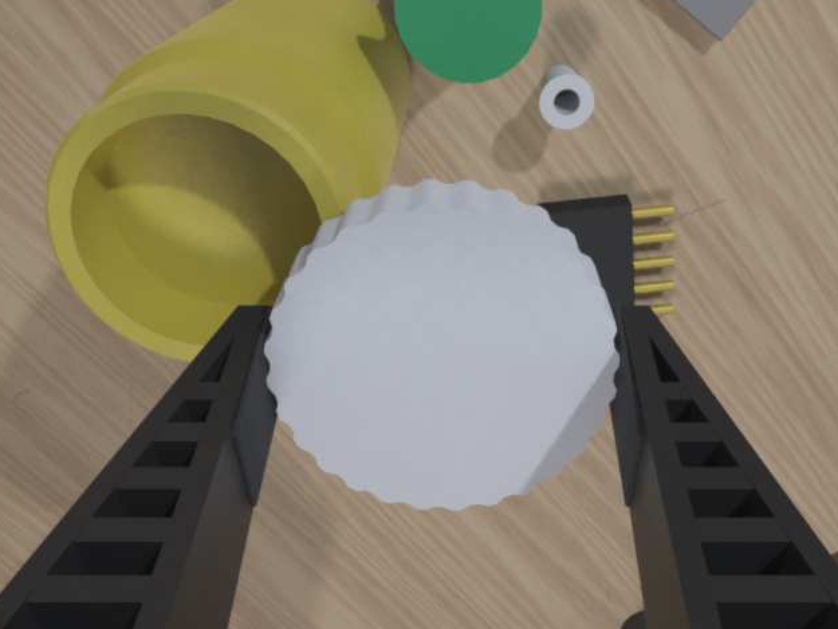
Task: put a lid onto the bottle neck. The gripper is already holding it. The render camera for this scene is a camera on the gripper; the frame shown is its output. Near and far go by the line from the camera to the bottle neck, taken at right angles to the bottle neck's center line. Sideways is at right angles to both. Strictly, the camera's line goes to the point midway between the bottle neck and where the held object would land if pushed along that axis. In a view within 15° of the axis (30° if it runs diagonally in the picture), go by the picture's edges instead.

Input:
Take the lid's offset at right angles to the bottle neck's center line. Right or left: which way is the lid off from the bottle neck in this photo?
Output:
It's off to the right.

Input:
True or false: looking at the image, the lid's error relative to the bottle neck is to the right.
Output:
True

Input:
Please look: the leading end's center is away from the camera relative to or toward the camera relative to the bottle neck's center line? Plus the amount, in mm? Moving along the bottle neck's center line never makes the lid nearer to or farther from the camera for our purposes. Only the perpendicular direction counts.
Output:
Away, 2.0 mm

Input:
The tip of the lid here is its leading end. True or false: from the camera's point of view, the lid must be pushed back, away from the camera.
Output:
False

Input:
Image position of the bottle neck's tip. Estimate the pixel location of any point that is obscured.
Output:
[198, 238]

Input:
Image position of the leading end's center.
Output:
[444, 337]

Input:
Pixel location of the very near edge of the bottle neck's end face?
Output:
[233, 101]

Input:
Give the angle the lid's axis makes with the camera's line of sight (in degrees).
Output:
28.7°

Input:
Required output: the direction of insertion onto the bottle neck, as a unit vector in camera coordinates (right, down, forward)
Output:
[-0.01, -0.47, 0.88]

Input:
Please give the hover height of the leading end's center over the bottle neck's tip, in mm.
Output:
1.9 mm

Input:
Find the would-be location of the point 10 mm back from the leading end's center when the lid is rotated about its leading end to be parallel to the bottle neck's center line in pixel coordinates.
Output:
[442, 368]

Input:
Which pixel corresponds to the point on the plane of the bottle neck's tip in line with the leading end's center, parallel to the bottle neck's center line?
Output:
[444, 331]

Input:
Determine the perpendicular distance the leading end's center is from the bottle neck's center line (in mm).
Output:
42.6 mm
